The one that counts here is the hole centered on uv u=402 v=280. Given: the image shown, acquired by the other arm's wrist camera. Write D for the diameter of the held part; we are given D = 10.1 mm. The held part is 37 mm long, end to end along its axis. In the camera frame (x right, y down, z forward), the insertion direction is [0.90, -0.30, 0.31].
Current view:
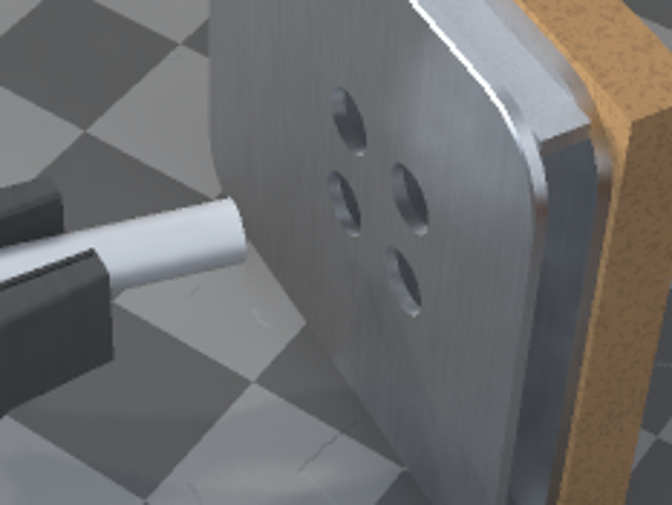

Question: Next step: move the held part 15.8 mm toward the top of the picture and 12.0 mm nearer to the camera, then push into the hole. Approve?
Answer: Not yet. That move goes the wrong way. Tilt the held part's back end 8 degrees toward the bottom of the picture and 6 degrees nearer to the camera, pivoting on its tip. Move the held part 15.8 mm toward the bottom of the picture and 12.0 mm nearer to the camera. Then slide it straight in.
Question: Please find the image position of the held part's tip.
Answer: (236, 230)
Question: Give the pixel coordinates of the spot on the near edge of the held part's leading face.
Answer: (242, 226)
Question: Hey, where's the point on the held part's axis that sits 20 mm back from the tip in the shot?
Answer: (109, 258)
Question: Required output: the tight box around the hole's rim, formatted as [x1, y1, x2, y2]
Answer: [383, 246, 420, 315]
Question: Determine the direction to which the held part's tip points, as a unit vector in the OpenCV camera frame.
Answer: [0.96, -0.19, 0.20]
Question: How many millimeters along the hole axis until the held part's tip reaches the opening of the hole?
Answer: 17.5 mm
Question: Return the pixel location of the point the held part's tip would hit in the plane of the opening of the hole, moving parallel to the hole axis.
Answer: (337, 193)
